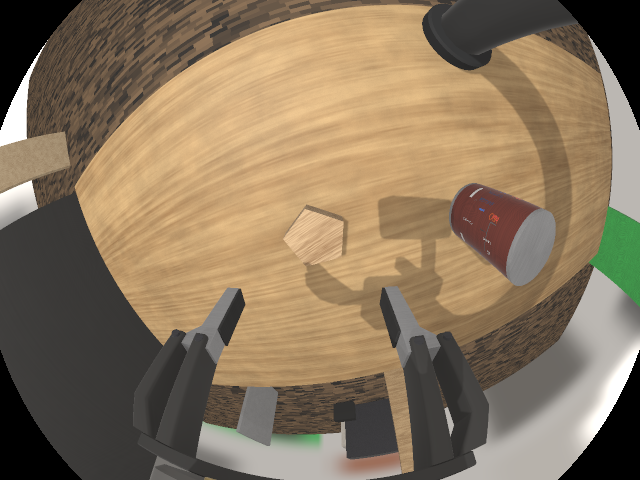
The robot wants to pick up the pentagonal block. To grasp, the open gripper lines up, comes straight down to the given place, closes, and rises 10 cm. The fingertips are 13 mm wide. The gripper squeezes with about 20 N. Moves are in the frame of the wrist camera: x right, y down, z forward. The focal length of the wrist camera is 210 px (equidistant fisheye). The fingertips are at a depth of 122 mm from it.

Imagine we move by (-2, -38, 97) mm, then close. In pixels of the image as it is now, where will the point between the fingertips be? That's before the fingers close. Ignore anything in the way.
(312, 237)

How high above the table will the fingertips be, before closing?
13 mm

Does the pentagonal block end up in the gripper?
Yes

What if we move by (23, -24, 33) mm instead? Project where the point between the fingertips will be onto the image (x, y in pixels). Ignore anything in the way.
(343, 254)

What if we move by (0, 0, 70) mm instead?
(313, 277)

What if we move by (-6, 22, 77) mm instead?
(307, 298)
